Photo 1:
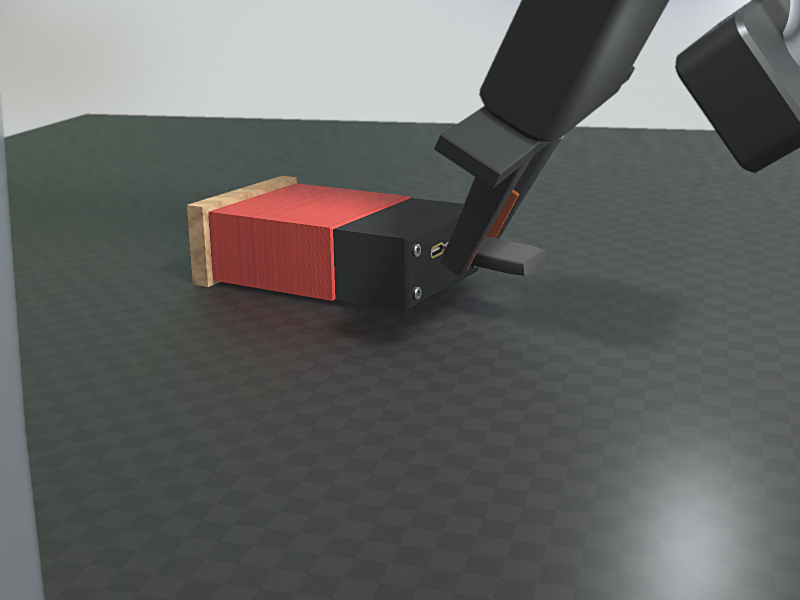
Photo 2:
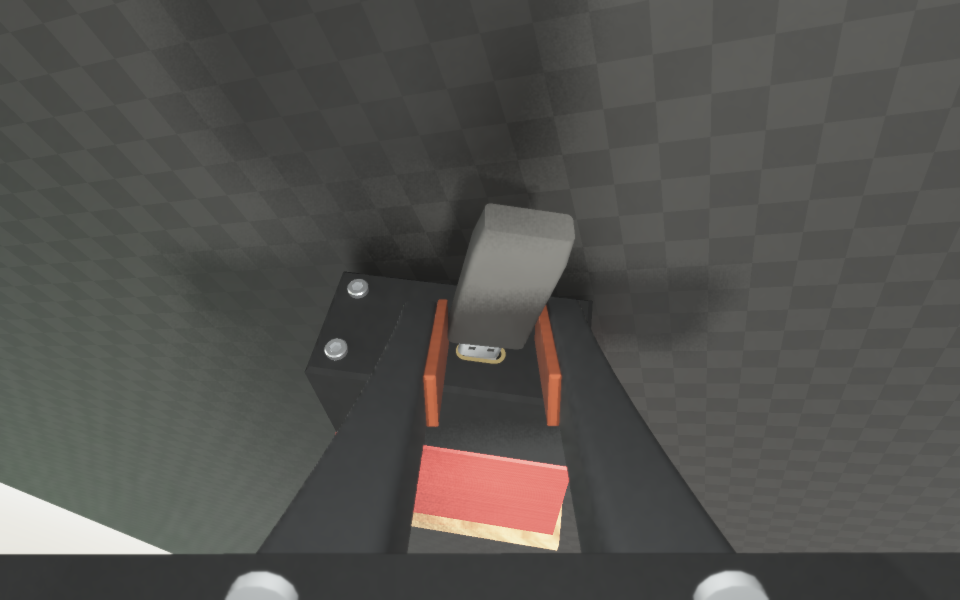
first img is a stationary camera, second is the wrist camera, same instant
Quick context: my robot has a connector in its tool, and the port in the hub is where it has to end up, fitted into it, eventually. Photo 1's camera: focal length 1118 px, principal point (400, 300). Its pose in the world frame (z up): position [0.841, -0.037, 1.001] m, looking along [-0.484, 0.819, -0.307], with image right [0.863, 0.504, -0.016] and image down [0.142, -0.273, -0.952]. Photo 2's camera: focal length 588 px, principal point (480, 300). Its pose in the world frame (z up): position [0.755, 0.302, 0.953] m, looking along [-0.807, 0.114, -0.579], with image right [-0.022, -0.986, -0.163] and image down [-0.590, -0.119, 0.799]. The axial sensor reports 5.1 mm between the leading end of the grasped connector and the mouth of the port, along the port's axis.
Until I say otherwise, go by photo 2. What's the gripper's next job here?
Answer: Swing the connector's tail end 12 deg left and 3 deg farther from the camera, pivoting on its leading end. Turn it 9 deg clockwise, as seen from its tail end. Move the connector 0.5 mm right and 2.9 mm farther from the camera. Then slide it straight in.
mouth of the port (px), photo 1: (437, 250)
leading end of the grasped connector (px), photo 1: (449, 244)
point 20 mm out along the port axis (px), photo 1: (485, 256)
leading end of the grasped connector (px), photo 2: (478, 351)
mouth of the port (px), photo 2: (480, 352)
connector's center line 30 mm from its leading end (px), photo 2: (514, 260)
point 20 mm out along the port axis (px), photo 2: (478, 294)
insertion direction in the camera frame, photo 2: [0.02, 0.59, 0.81]
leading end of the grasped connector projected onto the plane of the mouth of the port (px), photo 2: (478, 364)
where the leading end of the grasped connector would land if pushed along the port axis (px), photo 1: (437, 242)
